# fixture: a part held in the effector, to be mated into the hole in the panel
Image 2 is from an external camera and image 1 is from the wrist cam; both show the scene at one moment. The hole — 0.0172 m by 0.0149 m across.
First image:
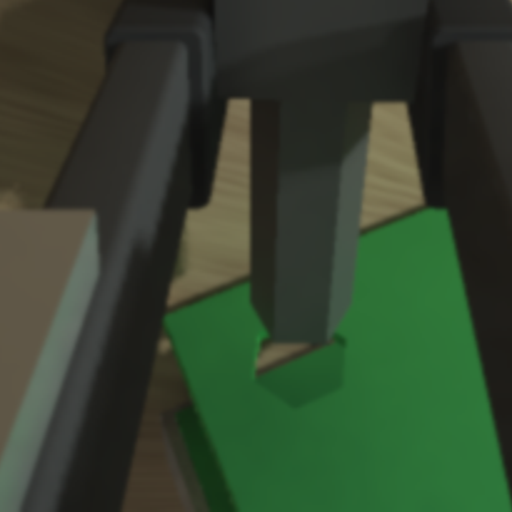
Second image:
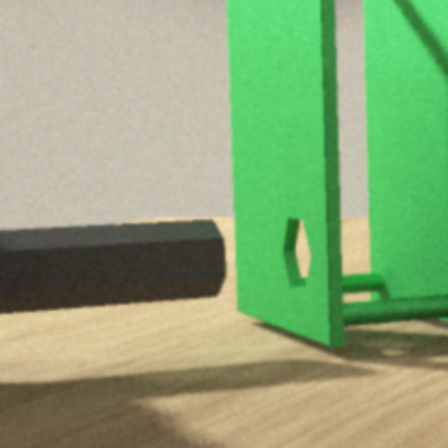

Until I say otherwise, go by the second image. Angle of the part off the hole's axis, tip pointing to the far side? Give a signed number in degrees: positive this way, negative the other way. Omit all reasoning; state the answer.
-2
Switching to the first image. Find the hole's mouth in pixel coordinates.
(299, 358)
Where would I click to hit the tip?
(300, 306)
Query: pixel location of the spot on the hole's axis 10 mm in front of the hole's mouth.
(300, 327)
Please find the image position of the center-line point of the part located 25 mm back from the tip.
(305, 208)
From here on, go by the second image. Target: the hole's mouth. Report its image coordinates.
(296, 253)
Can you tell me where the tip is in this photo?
(218, 257)
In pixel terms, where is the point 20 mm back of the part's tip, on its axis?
(119, 264)
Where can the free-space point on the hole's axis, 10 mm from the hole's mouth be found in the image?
(250, 256)
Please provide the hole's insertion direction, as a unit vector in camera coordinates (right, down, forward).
[0.90, -0.05, 0.44]
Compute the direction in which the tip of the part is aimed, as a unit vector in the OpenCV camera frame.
[0.91, -0.06, 0.41]
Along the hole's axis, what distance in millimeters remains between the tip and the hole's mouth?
16.8 mm
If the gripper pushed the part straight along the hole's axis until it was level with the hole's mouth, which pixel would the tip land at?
(296, 253)
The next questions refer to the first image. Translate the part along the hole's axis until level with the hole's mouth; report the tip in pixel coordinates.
(299, 360)
